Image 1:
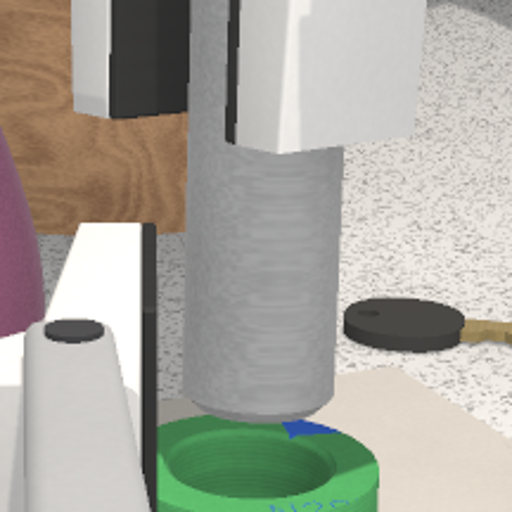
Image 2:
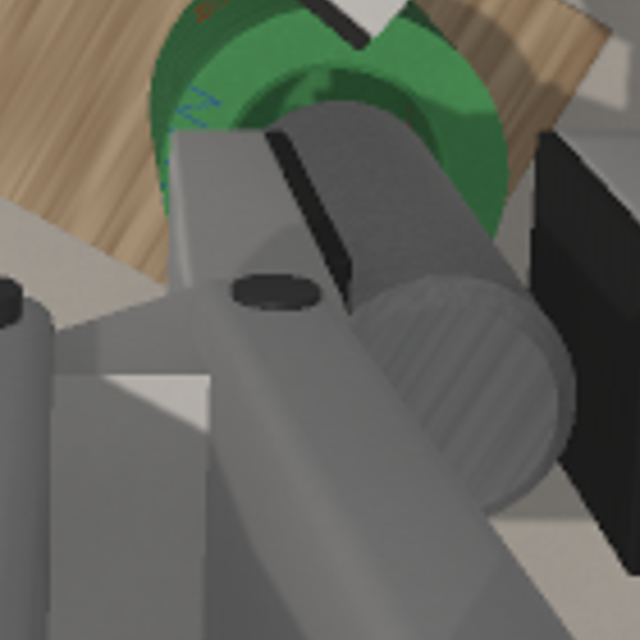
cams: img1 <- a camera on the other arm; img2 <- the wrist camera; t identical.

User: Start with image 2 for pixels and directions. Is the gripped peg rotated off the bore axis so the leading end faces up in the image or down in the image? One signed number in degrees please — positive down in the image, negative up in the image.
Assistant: -3

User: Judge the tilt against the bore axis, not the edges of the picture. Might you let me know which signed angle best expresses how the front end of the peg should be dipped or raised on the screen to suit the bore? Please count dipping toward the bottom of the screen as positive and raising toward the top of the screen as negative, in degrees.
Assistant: +3°

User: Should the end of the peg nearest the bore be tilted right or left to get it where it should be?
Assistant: right

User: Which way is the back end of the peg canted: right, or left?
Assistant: It's canted right.

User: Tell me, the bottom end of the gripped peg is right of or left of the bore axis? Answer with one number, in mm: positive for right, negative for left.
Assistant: -0.9

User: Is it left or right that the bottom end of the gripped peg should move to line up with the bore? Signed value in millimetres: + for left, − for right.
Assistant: -0.9
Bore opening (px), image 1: [249, 462]
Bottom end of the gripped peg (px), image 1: [257, 402]
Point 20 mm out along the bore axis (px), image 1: [255, 292]
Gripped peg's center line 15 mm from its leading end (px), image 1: [261, 271]
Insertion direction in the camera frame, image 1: [-0.01, 0.97, 0.26]
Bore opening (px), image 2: [334, 176]
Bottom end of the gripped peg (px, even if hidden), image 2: [333, 197]
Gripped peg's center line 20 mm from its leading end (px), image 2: [373, 273]
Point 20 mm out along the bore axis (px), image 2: [362, 236]
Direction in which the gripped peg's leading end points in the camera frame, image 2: [0.00, -0.24, 0.97]
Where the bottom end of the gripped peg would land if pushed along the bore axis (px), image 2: [323, 176]
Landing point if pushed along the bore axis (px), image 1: [255, 464]

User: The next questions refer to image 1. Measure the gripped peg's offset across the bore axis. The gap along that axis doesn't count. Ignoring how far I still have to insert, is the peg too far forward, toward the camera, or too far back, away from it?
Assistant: It's too far forward.

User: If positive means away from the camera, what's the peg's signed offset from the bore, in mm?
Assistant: -0.6 mm
